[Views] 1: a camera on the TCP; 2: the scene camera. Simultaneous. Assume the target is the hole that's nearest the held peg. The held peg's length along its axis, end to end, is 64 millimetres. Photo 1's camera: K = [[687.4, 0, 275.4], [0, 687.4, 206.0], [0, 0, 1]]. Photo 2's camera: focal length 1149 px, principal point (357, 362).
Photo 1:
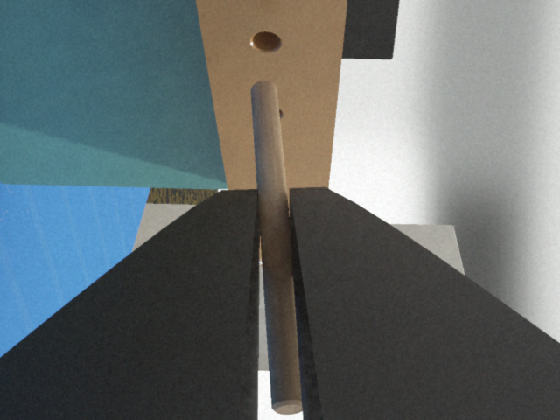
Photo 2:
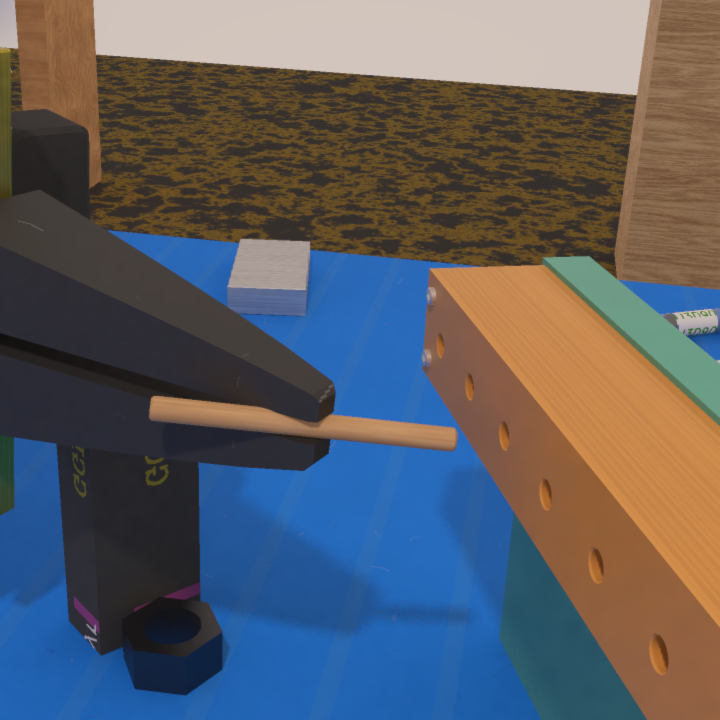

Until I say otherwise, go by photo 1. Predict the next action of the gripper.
Tilt the held peg's tail end 6° to the left and 9° further from the camera, pivoting on its tip. Move the held peg 1 mm nearer to the camera. Then guide it straight in.
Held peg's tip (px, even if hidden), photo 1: (263, 88)
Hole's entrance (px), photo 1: (266, 42)
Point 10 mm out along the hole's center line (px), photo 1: (263, 82)
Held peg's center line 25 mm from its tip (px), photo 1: (272, 190)
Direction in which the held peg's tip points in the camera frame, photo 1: [-0.07, -0.81, 0.59]
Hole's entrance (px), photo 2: (504, 435)
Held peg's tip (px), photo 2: (455, 439)
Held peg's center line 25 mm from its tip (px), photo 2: (337, 427)
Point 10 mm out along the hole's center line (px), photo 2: (459, 438)
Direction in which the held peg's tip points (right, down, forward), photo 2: [0.99, 0.11, 0.13]
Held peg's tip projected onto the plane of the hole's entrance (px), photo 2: (504, 436)
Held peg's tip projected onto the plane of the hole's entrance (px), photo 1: (266, 44)
